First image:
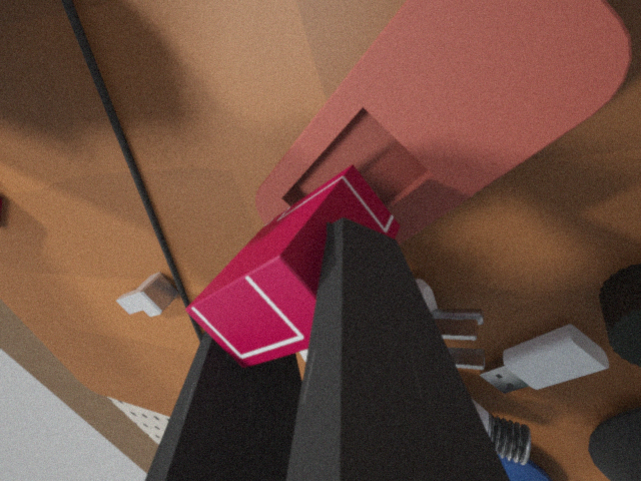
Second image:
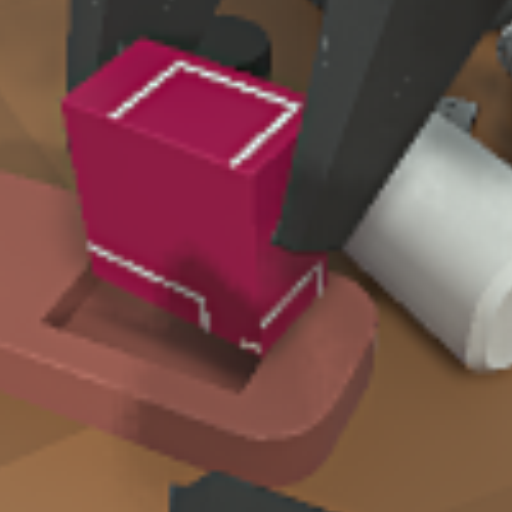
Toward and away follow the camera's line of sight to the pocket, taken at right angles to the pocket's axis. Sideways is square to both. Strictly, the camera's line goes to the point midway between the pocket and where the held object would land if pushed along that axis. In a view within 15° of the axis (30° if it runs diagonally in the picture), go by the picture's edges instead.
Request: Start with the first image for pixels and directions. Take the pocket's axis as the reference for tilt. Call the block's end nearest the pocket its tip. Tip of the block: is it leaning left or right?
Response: Right.
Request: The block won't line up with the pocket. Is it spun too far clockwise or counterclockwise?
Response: It's spun 9° too far clockwise.
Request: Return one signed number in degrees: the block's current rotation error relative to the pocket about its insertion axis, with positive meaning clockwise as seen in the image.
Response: 9
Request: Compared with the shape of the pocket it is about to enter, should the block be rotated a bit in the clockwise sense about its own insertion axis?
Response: No
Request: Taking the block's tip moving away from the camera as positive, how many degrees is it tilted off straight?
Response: 2°
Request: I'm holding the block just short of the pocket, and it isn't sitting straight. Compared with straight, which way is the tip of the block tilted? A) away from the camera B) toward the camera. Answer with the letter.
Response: A
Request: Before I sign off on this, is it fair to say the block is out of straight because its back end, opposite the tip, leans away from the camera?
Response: No
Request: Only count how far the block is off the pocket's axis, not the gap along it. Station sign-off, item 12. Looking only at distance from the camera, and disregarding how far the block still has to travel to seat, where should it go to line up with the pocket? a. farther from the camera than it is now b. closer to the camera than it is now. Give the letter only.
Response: b
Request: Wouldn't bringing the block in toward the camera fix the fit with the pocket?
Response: Yes
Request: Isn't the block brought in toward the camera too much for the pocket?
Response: No
